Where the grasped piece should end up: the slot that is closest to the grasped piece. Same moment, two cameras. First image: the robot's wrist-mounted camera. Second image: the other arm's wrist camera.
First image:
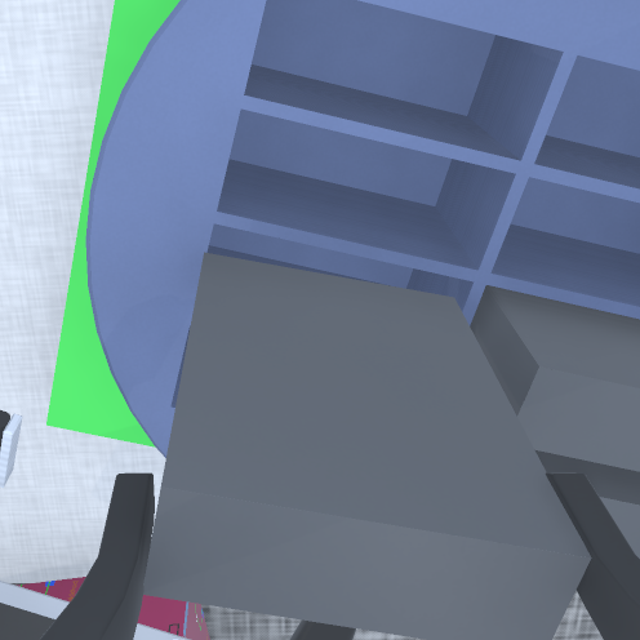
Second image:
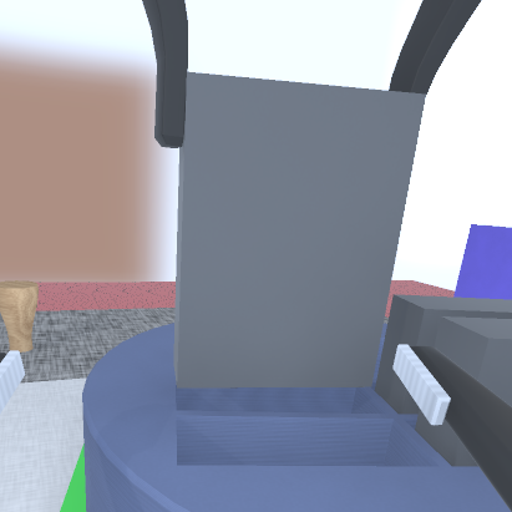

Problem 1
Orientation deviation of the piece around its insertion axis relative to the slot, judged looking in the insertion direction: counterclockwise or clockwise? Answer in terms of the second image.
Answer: counterclockwise

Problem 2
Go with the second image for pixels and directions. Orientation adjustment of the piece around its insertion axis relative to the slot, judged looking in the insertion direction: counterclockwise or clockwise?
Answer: clockwise

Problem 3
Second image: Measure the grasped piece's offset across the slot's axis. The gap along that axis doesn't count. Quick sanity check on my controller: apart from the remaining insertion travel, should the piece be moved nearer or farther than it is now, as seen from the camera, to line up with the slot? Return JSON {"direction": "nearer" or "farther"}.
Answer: {"direction": "farther"}

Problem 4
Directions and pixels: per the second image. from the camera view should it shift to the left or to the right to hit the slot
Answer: to the right

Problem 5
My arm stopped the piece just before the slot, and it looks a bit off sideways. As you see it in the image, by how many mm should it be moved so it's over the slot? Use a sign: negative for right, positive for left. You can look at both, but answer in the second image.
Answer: -2.8 mm

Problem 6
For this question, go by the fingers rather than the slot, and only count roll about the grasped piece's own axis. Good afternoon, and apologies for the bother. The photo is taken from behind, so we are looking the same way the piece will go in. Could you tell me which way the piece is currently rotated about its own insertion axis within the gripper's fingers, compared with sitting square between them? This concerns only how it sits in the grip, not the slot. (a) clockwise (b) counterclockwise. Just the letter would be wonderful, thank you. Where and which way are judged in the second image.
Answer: a
